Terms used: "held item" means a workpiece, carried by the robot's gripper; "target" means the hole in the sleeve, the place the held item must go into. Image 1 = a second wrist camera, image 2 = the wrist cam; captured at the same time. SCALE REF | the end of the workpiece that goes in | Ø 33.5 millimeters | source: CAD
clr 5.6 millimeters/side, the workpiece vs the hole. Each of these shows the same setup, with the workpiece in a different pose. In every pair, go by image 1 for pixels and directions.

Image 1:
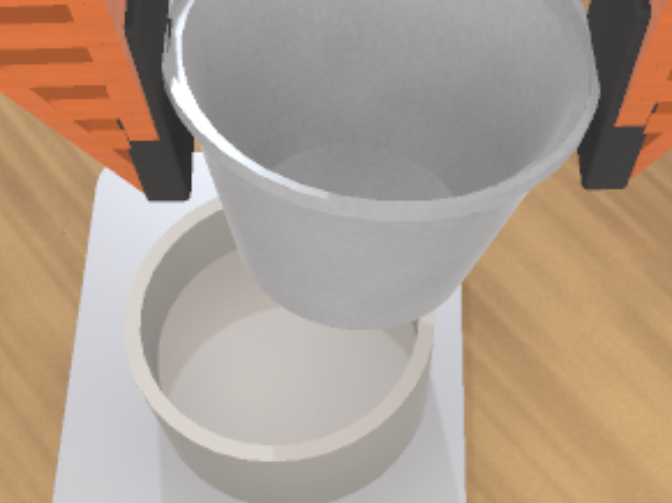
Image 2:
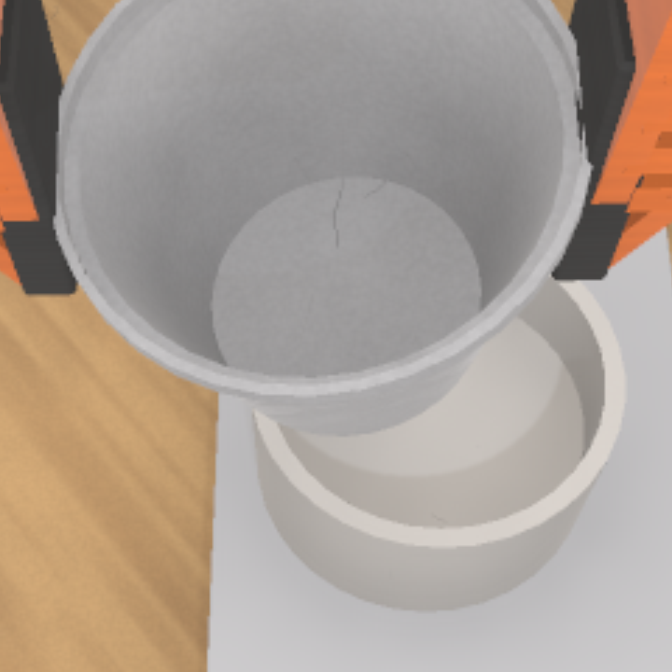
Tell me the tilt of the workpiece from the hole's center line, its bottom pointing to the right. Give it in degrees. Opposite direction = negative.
-8

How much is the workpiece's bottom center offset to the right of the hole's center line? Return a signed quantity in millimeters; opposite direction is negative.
12.9

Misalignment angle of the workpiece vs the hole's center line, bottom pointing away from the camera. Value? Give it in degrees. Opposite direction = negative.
-7

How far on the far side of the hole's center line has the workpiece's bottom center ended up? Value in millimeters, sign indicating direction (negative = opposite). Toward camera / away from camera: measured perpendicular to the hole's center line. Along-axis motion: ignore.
0.5

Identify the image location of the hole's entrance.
(279, 314)

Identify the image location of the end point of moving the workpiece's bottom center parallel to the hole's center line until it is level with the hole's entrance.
(358, 301)

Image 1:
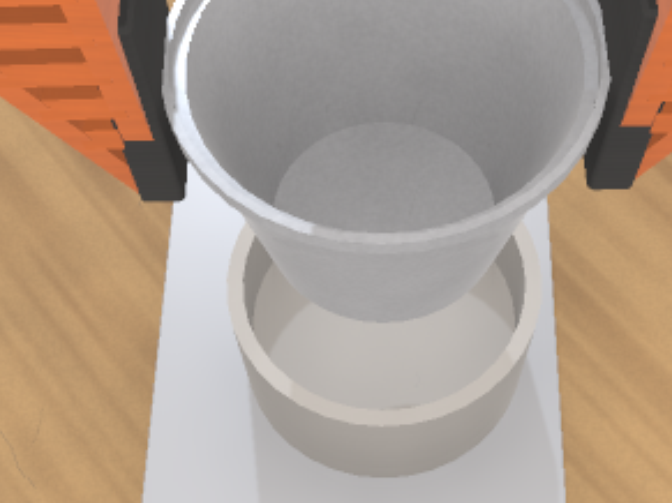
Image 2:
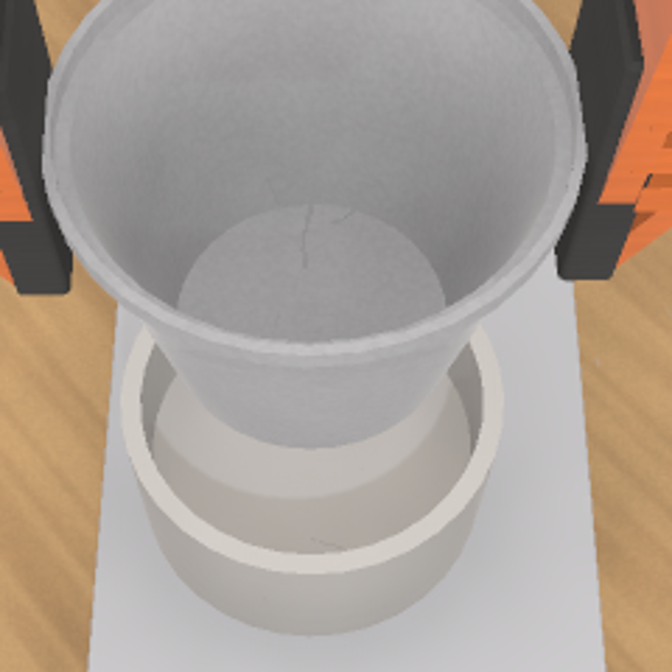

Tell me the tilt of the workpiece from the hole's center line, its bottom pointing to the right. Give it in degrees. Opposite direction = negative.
0

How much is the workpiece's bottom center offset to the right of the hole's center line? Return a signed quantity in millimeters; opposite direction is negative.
0.0

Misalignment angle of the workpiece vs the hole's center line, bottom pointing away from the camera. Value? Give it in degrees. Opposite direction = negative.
0

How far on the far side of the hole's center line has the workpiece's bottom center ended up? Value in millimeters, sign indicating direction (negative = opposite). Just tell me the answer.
0.0

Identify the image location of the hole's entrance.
(383, 279)

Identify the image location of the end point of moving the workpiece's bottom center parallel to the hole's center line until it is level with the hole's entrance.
(383, 279)
